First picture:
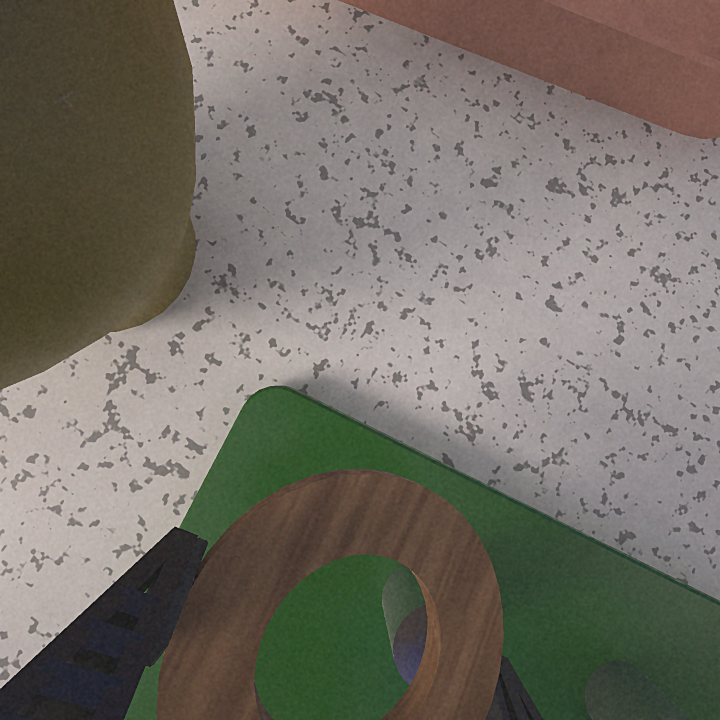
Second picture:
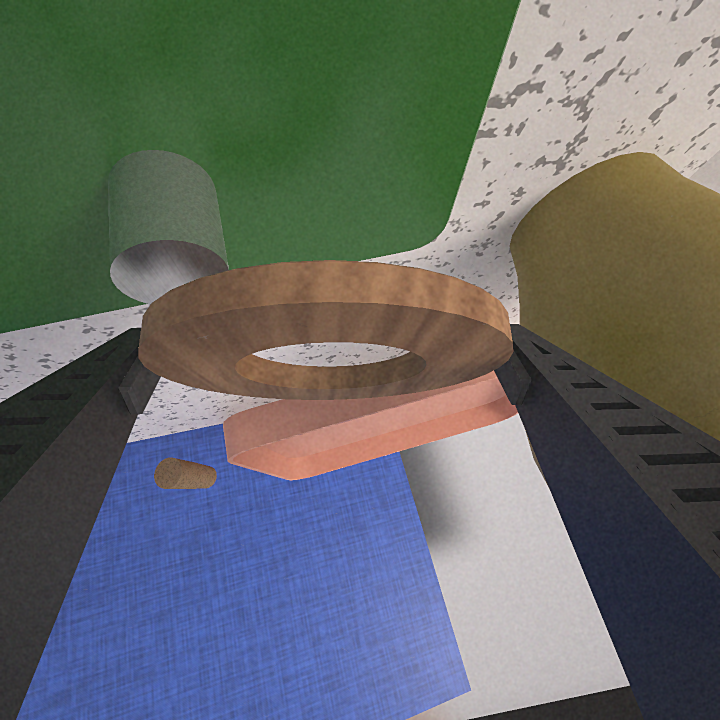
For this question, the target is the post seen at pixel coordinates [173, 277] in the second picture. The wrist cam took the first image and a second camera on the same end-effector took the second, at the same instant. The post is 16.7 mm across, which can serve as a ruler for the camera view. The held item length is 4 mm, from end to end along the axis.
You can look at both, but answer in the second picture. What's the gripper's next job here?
Swing the held item's rear end 12 degrees right and 9 degrees to the near side, pivoting on its leading end. Shift the held item 0.0216 m left. Then guide it straight on.
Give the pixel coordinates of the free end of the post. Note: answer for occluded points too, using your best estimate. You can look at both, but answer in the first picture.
[435, 647]
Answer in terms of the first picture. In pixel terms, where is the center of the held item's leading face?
[346, 638]
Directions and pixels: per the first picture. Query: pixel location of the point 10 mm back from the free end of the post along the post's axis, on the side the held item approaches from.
[450, 687]
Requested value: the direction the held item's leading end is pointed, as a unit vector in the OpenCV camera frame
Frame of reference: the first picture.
[-0.32, 0.09, 0.94]
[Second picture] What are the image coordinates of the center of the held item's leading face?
[332, 343]
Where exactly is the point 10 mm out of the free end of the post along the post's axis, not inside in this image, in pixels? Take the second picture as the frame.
[178, 332]
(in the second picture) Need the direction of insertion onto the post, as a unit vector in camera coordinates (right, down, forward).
[-0.26, -0.89, 0.38]
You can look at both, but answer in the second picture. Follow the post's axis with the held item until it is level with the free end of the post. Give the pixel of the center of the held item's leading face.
[310, 261]
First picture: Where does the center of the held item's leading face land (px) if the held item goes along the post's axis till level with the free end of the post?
[343, 586]
